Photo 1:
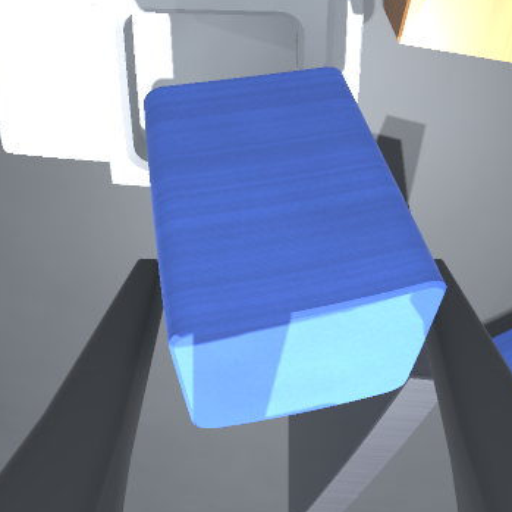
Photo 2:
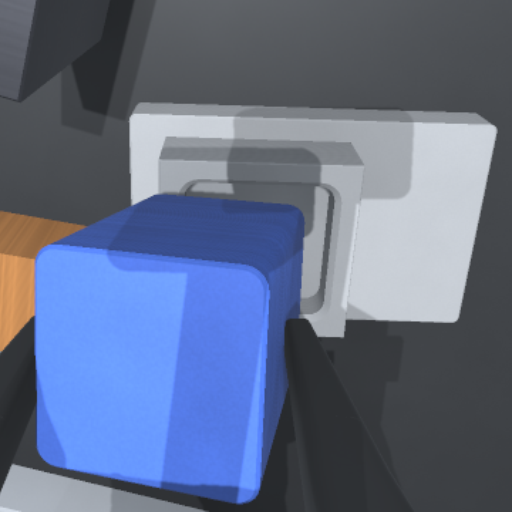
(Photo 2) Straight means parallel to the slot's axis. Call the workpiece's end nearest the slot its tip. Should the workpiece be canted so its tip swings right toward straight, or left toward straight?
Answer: Left
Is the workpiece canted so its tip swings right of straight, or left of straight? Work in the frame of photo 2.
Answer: Right
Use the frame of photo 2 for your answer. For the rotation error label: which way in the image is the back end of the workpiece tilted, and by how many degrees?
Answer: Left, 13°
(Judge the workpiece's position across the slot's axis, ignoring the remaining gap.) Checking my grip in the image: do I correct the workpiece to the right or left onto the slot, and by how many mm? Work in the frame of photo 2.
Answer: Right, 11.9 mm
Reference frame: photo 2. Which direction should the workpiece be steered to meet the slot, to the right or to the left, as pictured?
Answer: It should be steered to the right.
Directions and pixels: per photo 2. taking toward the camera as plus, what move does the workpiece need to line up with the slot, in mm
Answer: -4.4 mm
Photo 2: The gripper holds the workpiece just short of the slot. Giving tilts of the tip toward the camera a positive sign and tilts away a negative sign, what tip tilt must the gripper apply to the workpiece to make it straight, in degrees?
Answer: +14°
